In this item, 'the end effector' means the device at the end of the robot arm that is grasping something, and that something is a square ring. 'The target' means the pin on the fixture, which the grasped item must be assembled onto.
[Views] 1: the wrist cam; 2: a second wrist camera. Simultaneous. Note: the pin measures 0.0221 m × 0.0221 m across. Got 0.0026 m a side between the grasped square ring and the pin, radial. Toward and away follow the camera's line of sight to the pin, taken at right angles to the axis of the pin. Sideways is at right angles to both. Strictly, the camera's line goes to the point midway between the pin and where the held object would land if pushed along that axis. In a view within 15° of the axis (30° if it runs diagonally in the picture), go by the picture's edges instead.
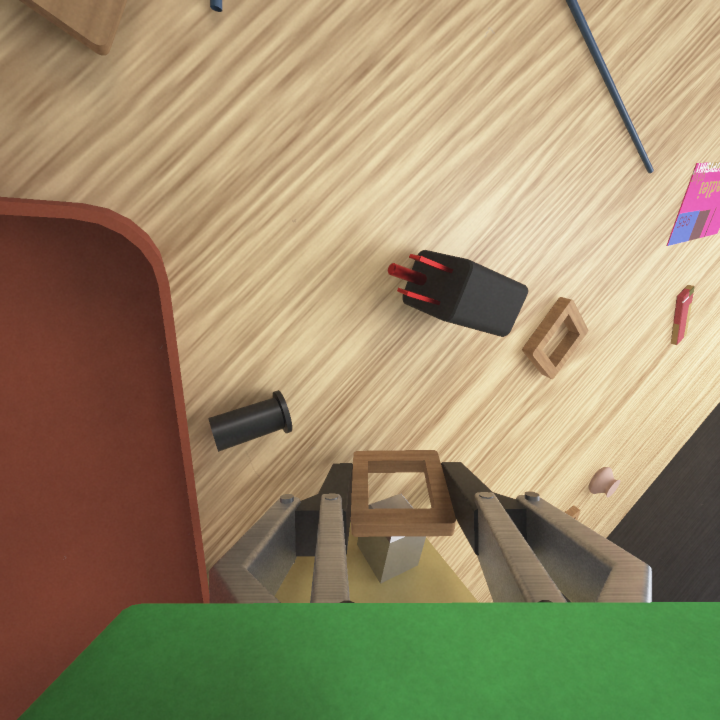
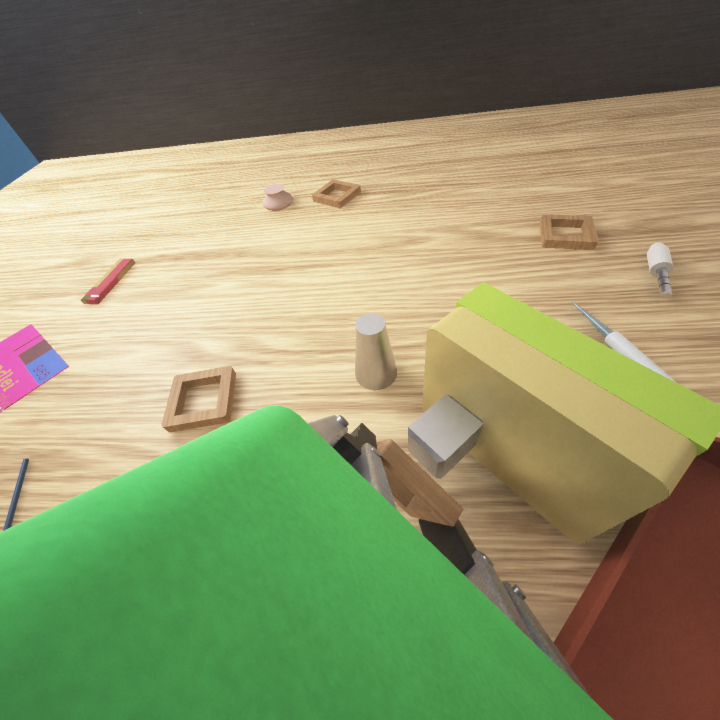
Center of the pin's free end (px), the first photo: (396, 512)
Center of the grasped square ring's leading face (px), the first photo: (398, 495)
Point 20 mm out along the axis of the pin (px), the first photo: (404, 479)
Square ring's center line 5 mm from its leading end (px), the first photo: (398, 487)
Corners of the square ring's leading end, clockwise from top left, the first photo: (354, 462), (435, 461), (455, 536), (351, 537)
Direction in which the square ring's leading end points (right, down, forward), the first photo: [0.03, 0.89, 0.45]
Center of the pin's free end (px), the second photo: (421, 456)
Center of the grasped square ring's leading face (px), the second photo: (406, 474)
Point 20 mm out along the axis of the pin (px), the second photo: (390, 485)
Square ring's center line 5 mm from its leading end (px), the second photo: (400, 483)
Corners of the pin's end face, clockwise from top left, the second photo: (407, 434), (437, 462), (435, 477), (407, 450)
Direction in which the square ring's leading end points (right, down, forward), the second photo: [0.63, -0.65, 0.43]
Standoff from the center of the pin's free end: 11.3 mm
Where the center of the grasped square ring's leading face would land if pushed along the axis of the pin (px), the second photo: (424, 458)
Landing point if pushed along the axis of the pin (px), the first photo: (394, 514)
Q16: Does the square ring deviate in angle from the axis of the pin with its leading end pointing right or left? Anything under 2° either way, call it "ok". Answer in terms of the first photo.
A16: Right
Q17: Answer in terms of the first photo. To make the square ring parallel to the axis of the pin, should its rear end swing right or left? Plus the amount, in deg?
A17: 8° right
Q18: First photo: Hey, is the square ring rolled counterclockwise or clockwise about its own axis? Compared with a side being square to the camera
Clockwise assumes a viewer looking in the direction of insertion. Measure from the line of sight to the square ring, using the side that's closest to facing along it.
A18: Counterclockwise
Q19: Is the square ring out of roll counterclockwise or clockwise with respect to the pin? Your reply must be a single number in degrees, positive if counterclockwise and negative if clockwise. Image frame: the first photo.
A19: -30
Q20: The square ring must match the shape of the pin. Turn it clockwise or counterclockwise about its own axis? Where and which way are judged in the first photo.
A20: Counterclockwise
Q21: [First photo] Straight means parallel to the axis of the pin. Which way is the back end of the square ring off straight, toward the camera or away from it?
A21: Toward the camera, by 7°.
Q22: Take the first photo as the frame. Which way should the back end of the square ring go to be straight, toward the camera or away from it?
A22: Away from the camera, by 7°.
